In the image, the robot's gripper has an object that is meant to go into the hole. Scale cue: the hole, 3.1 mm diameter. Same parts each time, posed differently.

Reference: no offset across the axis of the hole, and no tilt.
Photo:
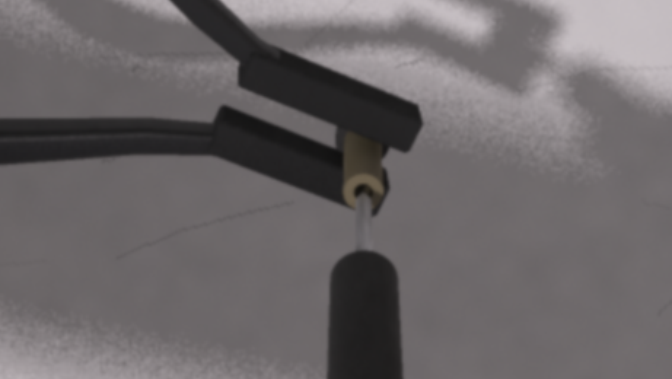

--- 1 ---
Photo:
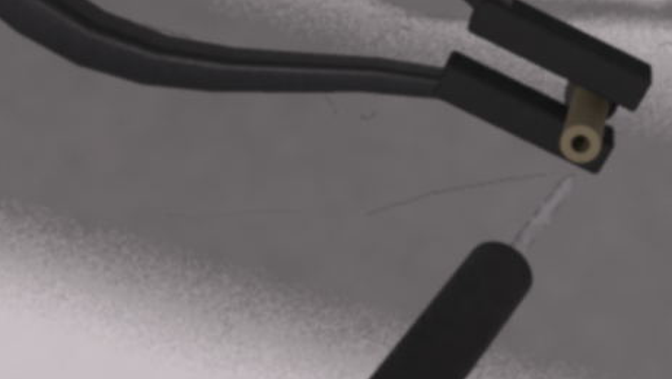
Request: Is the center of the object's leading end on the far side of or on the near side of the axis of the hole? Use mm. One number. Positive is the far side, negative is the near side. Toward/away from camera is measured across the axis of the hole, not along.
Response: 1.5
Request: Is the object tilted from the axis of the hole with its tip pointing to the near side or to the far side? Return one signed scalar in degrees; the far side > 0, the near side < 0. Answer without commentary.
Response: -8
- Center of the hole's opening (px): [580, 144]
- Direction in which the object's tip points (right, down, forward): [0.43, -0.46, 0.77]
